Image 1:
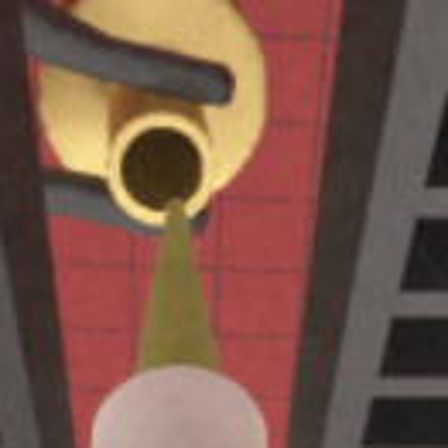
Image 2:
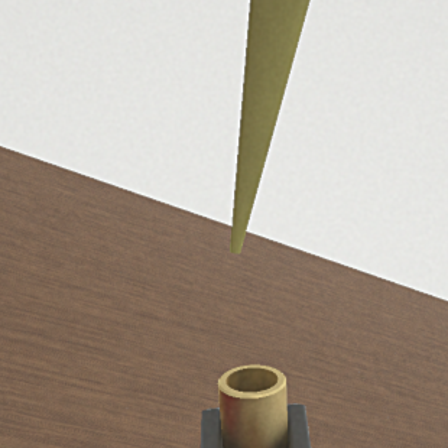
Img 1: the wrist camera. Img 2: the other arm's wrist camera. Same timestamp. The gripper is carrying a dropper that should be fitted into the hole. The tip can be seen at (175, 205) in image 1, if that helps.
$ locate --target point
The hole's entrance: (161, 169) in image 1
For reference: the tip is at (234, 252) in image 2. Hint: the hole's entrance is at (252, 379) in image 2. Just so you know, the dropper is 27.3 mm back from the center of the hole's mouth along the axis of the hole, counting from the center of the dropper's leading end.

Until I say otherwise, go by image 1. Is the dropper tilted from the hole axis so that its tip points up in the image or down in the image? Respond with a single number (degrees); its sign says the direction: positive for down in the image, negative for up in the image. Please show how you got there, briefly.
Tip at (175, 205)
30 mm back along its center line: (177, 343)
If it were straight, that would be at (185, 278)
The difference has a component of 67.2 px down in the image
At about 9.84 px/mm, that's 67.2 / 9.84 = 6.8 mm
Its back end leans asin(6.8 / 30) = 13° that way, so its tip points up in the image
So: -13
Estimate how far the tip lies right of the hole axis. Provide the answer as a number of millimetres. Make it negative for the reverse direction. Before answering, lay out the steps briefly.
Tip at (175, 205), hole at (161, 169)
Gap along the axis ≈ 27.3 mm
Pushed straight in, it lands at (169, 155)
Its miss has a component of 7.3 px right
Scale that way ≈ 7.74 px/mm
Offset = 7.3 / 7.74 = 0.9 mm
So: 0.9
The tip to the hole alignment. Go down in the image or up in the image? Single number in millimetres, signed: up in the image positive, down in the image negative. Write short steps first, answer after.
Tip at (175, 205), hole at (161, 169)
Gap along the axis ≈ 27.3 mm
Pushed straight in, it lands at (169, 155)
Its miss has a component of 14.3 px up in the image
Scale that way ≈ 7.97 px/mm
Offset = 14.3 / 7.97 = 1.8 mm
So: -1.8
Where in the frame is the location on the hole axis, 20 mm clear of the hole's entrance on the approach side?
(166, 206)
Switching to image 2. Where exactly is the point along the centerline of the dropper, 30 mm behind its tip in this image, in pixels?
(264, 83)
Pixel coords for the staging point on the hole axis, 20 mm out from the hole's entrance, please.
(247, 288)
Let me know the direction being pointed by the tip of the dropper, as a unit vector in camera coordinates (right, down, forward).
[-0.20, 0.89, 0.41]
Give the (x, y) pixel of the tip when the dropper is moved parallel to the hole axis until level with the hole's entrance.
(242, 378)
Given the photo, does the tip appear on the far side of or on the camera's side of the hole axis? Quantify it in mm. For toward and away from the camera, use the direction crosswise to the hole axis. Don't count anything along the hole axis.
Far side, 0.6 mm
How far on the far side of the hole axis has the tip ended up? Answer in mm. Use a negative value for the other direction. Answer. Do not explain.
0.6
